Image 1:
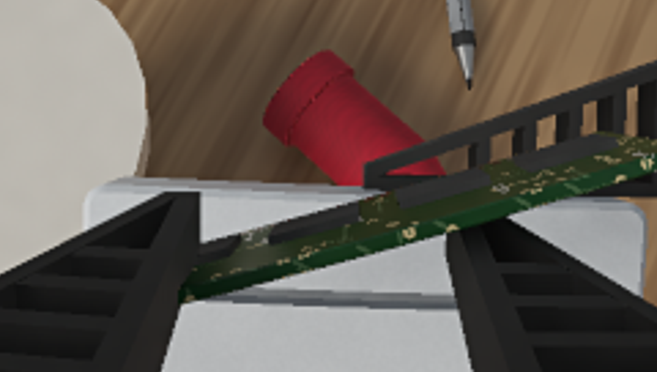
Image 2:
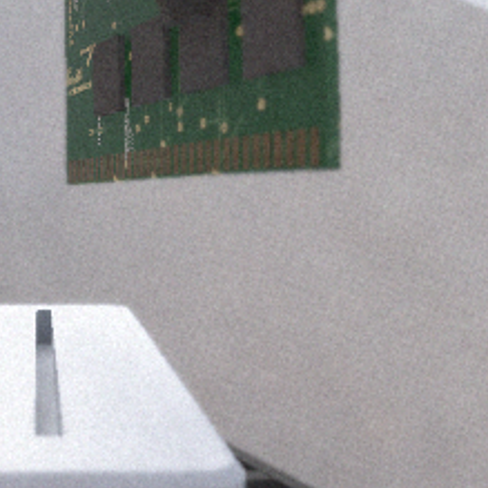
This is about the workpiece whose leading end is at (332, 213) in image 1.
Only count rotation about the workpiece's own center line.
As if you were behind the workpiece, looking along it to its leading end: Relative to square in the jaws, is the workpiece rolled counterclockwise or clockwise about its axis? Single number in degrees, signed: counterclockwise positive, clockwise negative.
17.9

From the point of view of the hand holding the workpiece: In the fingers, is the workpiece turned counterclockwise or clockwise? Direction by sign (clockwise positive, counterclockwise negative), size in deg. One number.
-17.9

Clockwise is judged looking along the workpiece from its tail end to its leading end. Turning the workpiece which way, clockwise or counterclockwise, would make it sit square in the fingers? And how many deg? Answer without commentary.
clockwise, 17.9°
